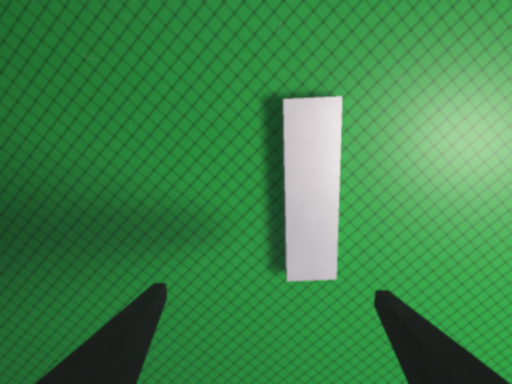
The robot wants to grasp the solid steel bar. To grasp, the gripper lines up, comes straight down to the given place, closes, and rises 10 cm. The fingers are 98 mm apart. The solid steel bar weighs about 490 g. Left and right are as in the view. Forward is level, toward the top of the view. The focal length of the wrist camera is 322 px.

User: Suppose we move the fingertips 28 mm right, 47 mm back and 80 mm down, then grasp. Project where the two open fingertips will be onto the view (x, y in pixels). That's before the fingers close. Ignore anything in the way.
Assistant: (237, 282) and (367, 287)

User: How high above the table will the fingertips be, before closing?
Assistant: 6 mm

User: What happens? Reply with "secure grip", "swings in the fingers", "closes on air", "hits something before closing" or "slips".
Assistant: closes on air

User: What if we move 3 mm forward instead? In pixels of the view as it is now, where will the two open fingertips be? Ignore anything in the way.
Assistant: (165, 284) and (375, 291)

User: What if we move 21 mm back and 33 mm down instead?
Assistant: (184, 288) and (351, 293)

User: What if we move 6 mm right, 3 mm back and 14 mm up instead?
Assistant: (173, 314) and (399, 321)

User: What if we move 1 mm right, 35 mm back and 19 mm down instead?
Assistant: (183, 325) and (359, 330)

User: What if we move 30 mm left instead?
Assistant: (103, 290) and (312, 296)

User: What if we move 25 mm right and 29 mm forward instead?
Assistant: (218, 234) and (437, 241)

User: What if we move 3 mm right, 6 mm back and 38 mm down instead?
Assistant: (189, 261) and (355, 267)
